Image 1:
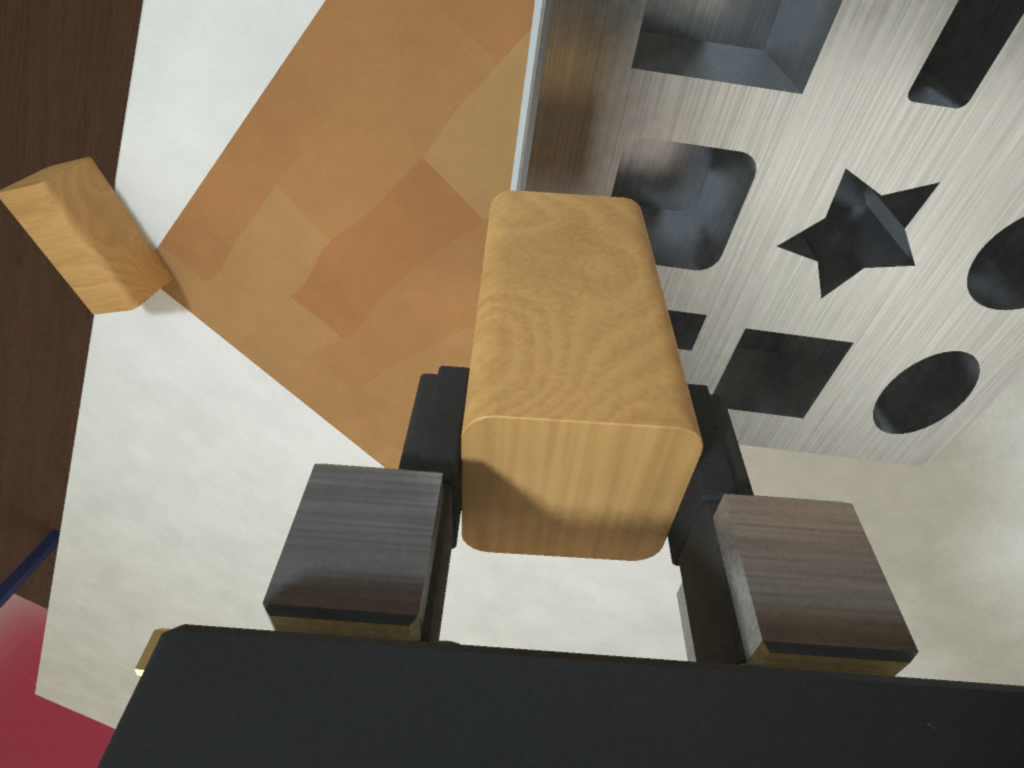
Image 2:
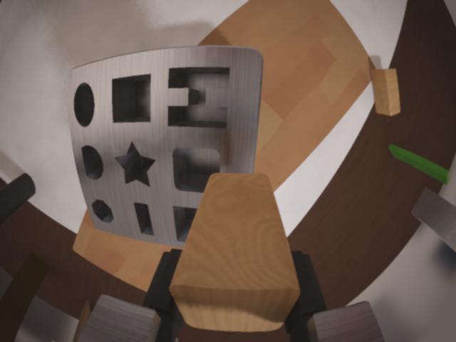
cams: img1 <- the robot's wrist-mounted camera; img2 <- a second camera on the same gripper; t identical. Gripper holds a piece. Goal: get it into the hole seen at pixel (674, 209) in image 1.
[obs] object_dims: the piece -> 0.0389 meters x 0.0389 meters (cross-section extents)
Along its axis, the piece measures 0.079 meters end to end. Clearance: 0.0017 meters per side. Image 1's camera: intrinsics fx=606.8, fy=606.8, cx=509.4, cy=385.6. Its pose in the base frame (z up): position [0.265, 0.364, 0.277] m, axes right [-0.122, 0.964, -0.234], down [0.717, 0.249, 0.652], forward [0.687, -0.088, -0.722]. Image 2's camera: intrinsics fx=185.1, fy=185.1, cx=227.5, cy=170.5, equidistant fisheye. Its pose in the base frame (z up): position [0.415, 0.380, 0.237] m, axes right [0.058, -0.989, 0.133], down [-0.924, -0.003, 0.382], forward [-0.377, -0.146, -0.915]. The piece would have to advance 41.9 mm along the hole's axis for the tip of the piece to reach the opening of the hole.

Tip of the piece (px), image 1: (559,261)
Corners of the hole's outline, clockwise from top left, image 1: (626,134), (764,154), (714,273), (595,256)
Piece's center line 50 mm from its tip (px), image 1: (566,387)
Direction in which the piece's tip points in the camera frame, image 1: [0.03, -0.68, 0.73]
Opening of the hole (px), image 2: (195,171)
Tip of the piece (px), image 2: (239,199)
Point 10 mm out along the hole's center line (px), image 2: (193,175)
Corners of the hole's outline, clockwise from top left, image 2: (172,146), (220,149), (218,194), (174,190)
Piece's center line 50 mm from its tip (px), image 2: (236,257)
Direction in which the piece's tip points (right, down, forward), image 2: [0.07, -0.38, 0.92]
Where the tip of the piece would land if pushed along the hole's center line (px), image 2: (238,175)
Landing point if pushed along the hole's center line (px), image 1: (558,191)
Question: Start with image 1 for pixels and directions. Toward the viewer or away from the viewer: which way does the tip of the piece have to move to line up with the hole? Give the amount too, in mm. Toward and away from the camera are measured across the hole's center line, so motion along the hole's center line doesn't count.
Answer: Away, 15 mm
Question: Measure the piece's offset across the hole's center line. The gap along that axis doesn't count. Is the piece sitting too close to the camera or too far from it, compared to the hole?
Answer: Too close
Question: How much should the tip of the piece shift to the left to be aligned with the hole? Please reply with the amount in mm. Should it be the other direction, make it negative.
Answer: -35
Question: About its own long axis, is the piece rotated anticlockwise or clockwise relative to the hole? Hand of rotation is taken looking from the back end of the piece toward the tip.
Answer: Anticlockwise
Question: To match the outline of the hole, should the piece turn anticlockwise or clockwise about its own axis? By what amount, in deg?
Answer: Clockwise, 4°
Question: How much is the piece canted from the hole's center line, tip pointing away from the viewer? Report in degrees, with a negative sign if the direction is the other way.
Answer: 0
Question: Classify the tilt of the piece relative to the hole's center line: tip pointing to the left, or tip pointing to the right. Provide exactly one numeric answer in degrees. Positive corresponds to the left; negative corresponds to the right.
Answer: +1
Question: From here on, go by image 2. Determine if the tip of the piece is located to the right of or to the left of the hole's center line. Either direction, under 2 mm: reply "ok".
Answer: Right
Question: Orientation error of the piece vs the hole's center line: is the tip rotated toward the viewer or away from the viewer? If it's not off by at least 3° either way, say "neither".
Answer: neither
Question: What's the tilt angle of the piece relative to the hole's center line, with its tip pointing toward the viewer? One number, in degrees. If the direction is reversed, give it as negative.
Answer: +1
